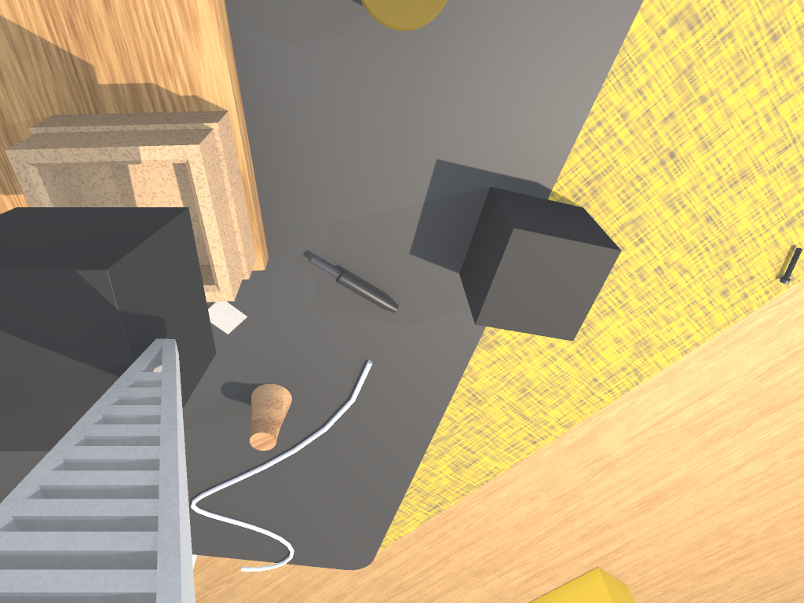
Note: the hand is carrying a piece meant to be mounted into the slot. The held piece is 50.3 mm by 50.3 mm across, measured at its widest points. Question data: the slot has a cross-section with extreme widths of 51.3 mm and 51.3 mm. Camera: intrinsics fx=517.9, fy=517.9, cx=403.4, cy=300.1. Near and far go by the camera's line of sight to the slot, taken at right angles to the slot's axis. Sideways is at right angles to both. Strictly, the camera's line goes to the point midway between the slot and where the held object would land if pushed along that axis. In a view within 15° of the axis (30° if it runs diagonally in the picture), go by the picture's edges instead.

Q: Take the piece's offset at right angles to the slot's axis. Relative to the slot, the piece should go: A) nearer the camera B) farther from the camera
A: B
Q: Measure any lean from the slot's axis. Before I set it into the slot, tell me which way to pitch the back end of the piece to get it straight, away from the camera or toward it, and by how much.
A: Away from the camera by 2°
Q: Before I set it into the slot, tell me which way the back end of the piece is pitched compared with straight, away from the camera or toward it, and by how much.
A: Toward the camera by 2°
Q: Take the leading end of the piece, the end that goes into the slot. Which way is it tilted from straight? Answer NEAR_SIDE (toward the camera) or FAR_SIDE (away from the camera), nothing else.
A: FAR_SIDE
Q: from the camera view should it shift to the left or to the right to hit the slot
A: to the left
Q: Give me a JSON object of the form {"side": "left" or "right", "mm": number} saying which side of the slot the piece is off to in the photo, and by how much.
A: {"side": "right", "mm": 8.2}
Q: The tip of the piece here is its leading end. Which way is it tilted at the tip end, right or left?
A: right
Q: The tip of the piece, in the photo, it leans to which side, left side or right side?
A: right
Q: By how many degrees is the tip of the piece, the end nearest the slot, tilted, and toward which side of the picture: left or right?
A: 8° to the right
